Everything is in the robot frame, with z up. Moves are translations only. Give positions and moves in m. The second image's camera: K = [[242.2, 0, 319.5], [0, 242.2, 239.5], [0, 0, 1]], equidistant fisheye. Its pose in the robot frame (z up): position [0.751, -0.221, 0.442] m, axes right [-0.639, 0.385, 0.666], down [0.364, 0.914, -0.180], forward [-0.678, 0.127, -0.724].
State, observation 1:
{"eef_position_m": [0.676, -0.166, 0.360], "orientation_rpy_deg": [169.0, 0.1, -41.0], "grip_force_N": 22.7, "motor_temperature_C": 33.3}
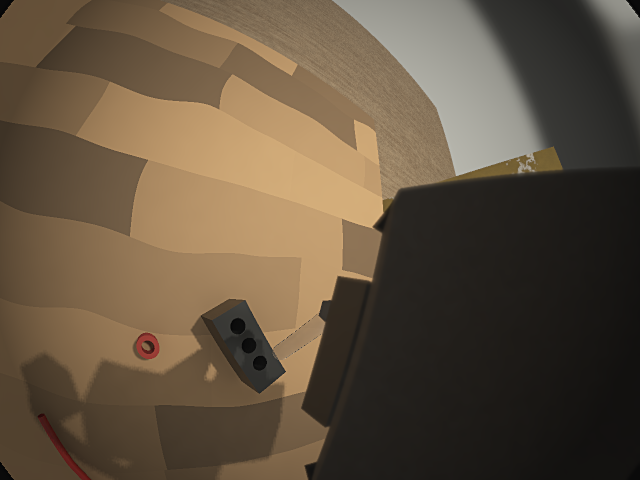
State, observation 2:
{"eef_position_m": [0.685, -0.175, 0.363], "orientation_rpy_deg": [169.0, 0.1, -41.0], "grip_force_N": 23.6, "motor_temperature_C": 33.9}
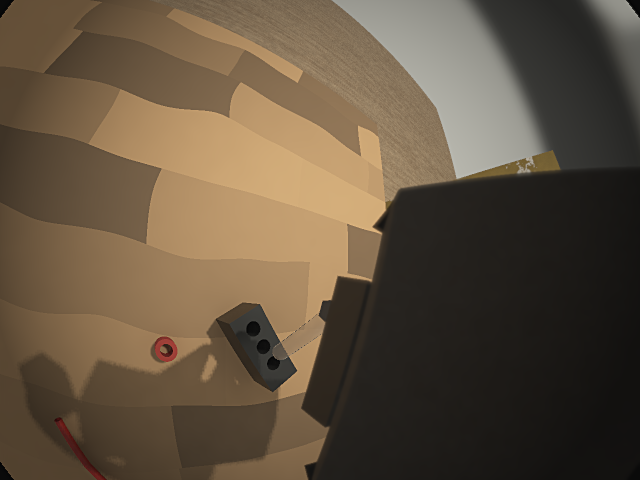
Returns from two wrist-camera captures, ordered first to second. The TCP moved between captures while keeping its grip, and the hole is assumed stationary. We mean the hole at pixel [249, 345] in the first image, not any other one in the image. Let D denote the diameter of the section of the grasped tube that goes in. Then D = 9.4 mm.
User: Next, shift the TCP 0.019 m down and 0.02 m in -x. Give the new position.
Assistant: [0.665, -0.175, 0.344]

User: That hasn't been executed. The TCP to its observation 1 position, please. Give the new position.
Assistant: [0.676, -0.166, 0.360]
